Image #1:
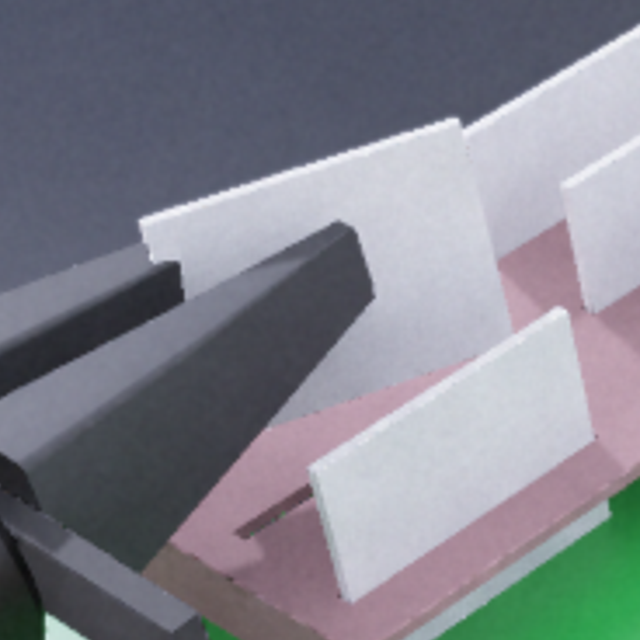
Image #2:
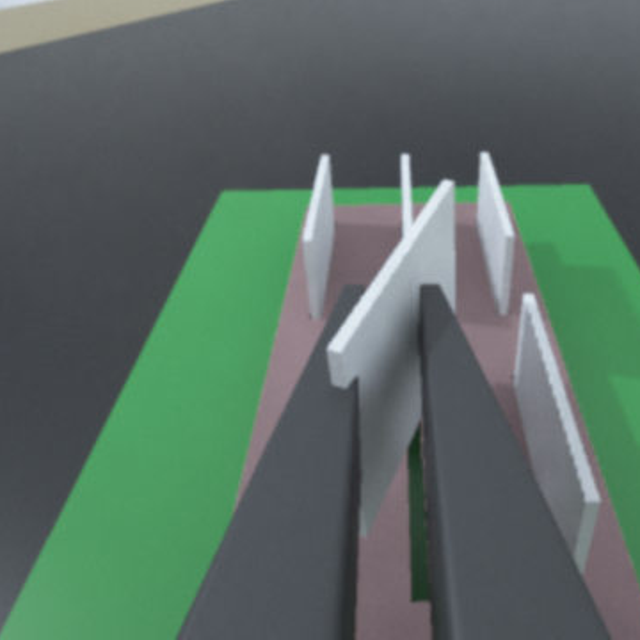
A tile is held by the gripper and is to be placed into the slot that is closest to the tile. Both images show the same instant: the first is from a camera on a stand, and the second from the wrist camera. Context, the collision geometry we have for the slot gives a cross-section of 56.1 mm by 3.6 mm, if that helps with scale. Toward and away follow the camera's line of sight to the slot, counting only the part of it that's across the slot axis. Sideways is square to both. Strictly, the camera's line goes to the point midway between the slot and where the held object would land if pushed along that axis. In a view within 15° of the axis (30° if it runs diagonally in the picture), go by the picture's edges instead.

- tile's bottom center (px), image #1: (365, 391)
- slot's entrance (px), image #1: (365, 454)
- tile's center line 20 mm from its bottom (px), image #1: (338, 298)
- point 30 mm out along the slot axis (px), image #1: (329, 317)
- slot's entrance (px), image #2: (415, 470)
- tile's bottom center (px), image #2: (413, 422)
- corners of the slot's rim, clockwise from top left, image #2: (405, 378), (418, 377), (430, 601), (411, 602)
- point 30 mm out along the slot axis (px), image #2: (415, 372)
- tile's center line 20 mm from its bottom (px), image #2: (409, 354)
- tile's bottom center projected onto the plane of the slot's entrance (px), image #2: (413, 457)
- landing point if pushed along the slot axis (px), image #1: (378, 444)

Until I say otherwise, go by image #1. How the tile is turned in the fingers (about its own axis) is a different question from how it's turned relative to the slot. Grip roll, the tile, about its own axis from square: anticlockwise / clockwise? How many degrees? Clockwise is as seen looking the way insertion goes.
22 deg clockwise

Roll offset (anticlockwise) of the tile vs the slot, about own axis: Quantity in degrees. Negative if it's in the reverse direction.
-22

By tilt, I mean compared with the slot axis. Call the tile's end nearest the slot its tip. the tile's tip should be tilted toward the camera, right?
no

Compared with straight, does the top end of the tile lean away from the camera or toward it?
away

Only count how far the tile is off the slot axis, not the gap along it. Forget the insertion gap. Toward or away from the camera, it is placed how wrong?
Too far away from the camera

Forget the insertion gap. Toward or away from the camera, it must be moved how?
Toward the camera

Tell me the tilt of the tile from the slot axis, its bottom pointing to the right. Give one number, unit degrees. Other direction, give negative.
1

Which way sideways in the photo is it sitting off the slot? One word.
right

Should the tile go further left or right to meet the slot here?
left

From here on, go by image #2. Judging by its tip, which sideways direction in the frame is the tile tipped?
Right

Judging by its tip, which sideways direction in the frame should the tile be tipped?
Left
